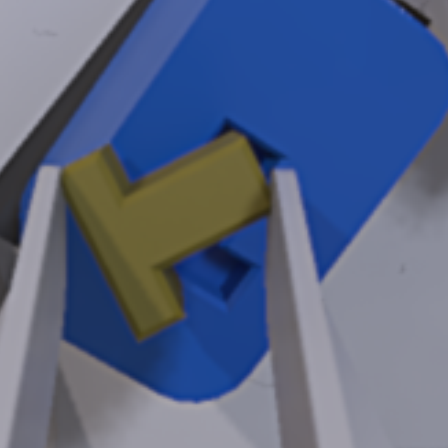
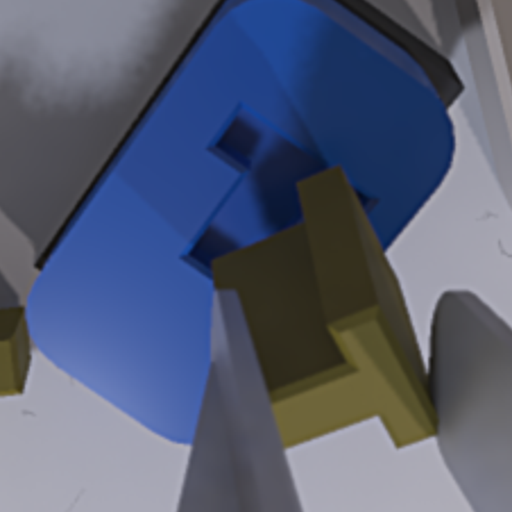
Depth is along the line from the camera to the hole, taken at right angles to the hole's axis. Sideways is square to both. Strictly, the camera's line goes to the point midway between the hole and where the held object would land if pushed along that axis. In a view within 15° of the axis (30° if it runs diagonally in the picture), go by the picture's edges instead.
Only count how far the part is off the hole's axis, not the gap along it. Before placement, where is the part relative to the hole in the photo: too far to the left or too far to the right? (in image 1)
It's too far to the left.
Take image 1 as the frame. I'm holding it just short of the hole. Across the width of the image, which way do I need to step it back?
To the right.
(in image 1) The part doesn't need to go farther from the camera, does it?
Yes, it does.
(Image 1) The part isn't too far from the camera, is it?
No, it isn't.
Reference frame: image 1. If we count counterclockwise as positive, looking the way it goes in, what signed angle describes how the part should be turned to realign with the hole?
29°
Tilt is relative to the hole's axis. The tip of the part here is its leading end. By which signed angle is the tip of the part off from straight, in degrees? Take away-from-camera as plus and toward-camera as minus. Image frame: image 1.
+18°
